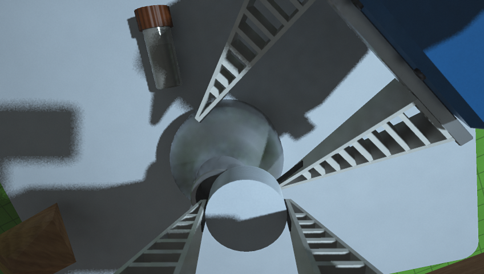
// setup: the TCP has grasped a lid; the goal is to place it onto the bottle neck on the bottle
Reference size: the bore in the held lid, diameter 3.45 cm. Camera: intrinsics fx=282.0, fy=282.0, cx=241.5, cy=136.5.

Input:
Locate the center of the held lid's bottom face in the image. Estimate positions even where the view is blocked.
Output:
(245, 199)
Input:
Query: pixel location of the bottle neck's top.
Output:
(220, 198)
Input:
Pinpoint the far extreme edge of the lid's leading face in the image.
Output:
(243, 230)
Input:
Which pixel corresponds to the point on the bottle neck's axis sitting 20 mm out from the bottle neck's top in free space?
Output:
(217, 219)
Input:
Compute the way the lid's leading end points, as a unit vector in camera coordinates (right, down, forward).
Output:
[0.01, -0.29, 0.96]
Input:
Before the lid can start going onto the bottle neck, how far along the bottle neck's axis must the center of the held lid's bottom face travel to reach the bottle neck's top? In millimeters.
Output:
0.1 mm
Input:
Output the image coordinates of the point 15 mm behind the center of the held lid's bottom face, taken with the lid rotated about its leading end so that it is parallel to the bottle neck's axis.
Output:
(246, 215)
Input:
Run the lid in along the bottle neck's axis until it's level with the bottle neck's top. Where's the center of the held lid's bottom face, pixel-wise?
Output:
(245, 199)
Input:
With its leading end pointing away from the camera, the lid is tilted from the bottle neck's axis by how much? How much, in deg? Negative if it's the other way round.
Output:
0
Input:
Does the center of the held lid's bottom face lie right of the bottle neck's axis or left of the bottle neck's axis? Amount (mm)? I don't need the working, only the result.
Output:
right, 13.1 mm
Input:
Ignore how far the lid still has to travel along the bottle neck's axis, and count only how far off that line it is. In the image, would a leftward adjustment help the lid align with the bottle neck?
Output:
Yes
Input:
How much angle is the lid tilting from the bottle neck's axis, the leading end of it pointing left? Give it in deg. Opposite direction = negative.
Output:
0
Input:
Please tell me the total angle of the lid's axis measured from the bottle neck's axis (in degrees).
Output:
0°
